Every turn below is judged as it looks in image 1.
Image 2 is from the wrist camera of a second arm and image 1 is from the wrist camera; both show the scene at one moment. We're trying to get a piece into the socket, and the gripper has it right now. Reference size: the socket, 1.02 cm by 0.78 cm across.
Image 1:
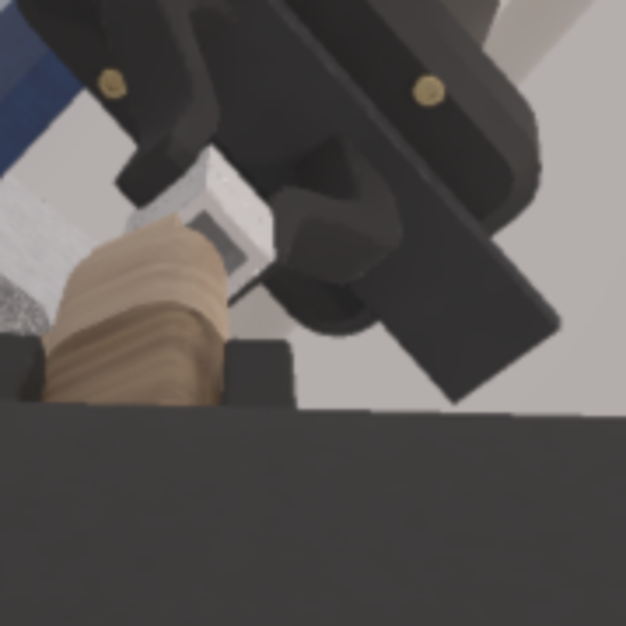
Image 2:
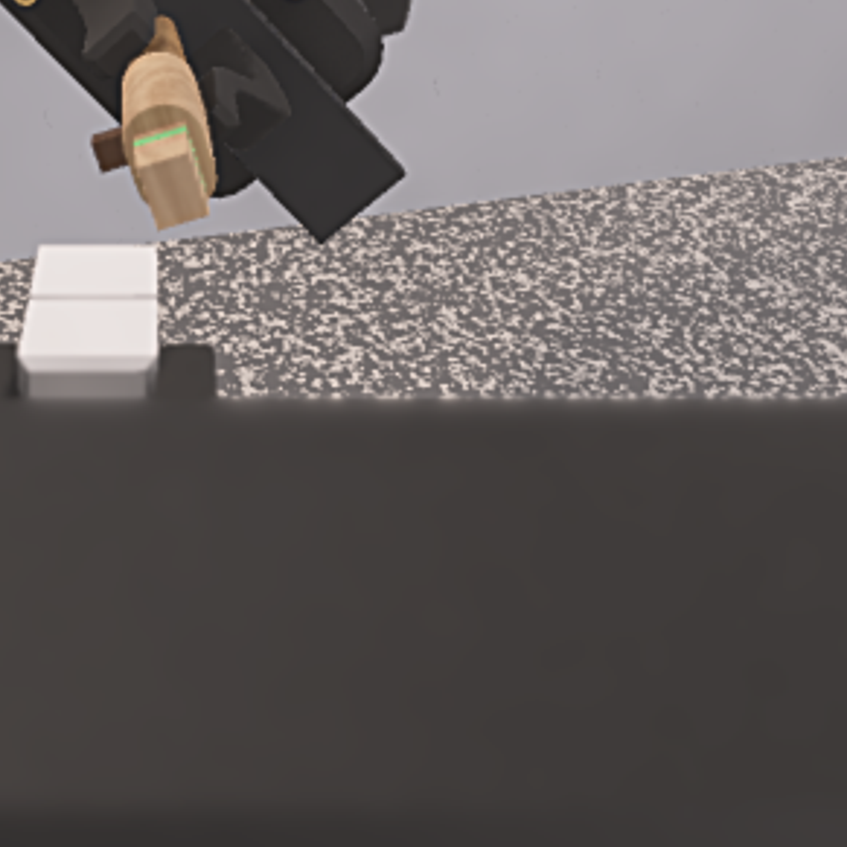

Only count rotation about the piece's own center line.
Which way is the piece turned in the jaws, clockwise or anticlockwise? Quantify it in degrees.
25° anticlockwise
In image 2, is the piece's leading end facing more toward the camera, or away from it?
Toward
